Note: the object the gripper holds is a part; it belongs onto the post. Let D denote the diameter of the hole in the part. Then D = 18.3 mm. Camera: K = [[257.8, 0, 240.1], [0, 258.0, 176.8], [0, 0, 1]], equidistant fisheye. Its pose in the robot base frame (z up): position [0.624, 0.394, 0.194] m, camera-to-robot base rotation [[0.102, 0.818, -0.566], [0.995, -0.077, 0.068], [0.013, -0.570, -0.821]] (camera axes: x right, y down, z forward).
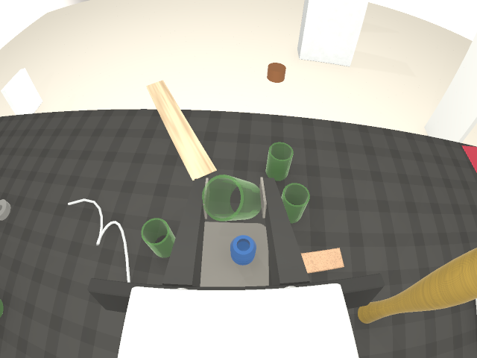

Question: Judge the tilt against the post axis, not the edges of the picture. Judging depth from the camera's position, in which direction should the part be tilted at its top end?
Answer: Away from the camera's position

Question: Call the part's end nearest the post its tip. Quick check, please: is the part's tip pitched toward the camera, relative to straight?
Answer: No

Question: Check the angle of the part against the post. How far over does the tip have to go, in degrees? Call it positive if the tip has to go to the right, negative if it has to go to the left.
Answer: -20.8°

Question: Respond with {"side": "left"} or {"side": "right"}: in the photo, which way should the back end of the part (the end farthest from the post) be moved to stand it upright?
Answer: {"side": "right"}

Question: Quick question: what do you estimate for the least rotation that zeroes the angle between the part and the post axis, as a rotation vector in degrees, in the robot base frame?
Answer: [-26, -23, 0]

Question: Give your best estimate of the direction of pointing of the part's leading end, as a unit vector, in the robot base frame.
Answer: [-0.38, 0.42, -0.82]

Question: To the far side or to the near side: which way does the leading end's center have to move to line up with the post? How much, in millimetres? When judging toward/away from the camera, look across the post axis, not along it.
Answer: 12 mm to the near side

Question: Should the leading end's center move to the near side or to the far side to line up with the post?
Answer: Near side
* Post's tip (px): [243, 244]
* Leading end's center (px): [245, 200]
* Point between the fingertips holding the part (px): [234, 184]
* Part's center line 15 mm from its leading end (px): [234, 199]
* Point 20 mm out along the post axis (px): [244, 233]
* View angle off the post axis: 19.8 degrees
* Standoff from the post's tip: 38 mm
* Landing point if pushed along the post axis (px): [243, 227]
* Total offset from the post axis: 12 mm
